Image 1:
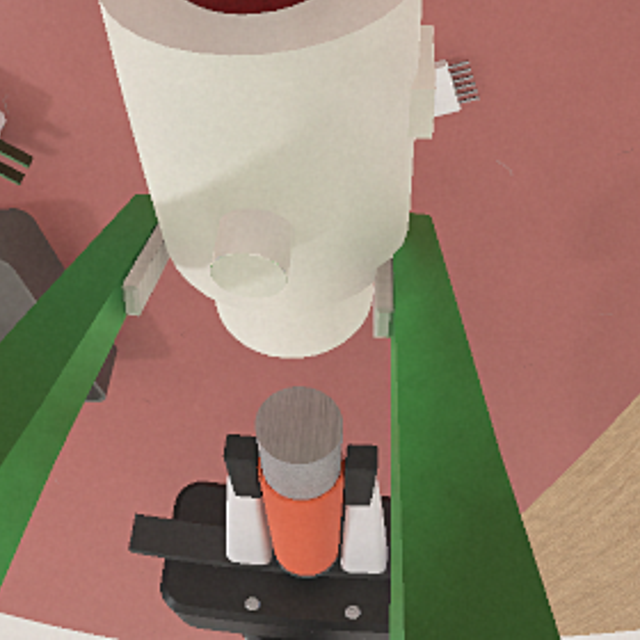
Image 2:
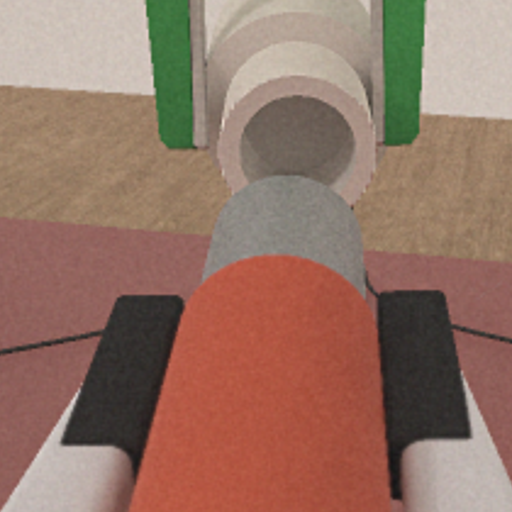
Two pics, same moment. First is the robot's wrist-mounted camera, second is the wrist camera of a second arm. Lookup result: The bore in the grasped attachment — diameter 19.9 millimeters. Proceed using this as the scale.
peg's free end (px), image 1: [299, 424]
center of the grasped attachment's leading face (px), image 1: [294, 290]
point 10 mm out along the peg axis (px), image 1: [298, 405]
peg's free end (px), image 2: [287, 246]
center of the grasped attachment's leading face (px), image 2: [298, 153]
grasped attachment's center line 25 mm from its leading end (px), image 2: [296, 109]
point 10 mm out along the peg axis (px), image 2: [290, 215]
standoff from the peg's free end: 47 mm
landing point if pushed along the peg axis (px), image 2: [287, 277]
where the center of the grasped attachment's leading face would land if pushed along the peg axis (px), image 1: [299, 406]
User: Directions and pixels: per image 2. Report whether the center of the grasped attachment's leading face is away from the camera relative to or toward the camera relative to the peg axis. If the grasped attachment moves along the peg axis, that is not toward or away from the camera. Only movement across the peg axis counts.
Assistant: away
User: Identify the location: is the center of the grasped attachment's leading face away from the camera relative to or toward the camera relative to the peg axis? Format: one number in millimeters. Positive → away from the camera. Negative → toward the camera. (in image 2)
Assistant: 4
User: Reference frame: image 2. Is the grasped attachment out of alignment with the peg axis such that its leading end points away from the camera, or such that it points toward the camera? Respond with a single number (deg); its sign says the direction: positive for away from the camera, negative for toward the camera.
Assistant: 0
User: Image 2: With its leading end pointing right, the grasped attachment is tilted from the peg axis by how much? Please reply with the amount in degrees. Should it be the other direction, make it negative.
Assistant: 2
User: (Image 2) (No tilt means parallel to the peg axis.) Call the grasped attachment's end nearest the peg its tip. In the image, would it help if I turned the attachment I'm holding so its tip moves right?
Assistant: No
